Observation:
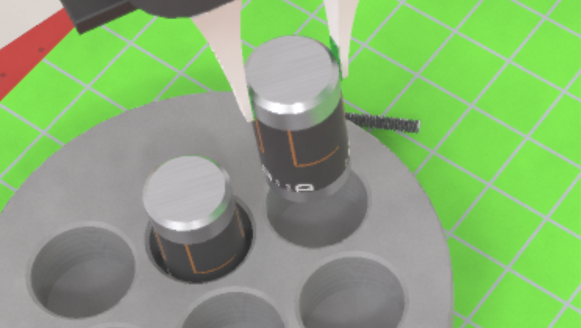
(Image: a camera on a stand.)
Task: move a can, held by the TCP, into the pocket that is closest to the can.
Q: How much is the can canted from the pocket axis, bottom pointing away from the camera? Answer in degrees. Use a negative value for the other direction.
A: 0
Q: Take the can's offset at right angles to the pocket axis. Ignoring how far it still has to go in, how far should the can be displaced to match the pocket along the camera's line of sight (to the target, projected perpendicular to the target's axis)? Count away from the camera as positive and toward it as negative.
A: +3 mm
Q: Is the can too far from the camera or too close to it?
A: Too close to the camera, by 3 mm.
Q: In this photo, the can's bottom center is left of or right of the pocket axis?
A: Left
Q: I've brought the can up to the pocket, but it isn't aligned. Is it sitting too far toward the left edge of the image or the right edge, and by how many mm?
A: The left edge, 1 mm
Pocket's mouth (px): [316, 200]
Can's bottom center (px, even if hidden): [307, 167]
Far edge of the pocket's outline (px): [309, 158]
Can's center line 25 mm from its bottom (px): [300, 128]
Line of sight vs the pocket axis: 32°
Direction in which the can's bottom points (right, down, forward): [0.02, 0.47, 0.88]
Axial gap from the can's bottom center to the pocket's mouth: 28 mm
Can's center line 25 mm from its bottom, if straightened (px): [300, 128]
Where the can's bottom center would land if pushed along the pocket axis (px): [314, 207]
